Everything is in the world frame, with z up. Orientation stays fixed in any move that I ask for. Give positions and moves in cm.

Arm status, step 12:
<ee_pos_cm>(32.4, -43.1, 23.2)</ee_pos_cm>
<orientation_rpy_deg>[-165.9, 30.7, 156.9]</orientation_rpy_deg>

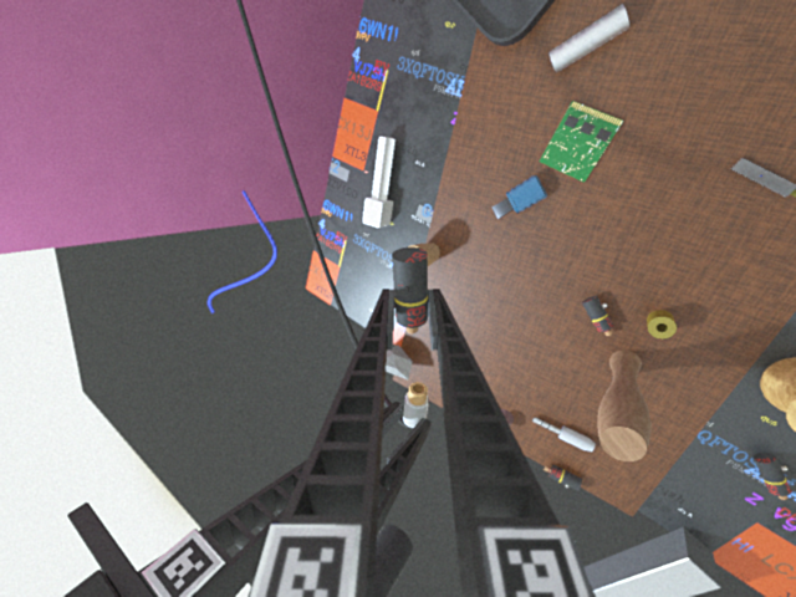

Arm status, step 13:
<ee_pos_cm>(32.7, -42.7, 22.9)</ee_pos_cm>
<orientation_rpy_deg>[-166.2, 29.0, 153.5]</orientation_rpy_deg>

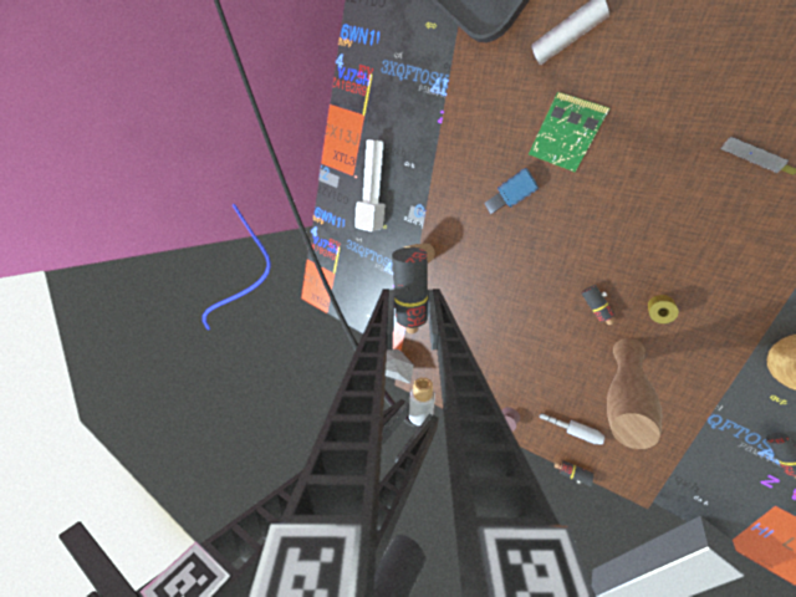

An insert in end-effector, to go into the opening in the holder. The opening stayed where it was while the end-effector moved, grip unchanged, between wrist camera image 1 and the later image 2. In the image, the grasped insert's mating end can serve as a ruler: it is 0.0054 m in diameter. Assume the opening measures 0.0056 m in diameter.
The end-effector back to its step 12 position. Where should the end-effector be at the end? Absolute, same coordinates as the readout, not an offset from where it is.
(32.4, -43.1, 23.2)
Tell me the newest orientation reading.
[-166.2, 29.0, 153.5]
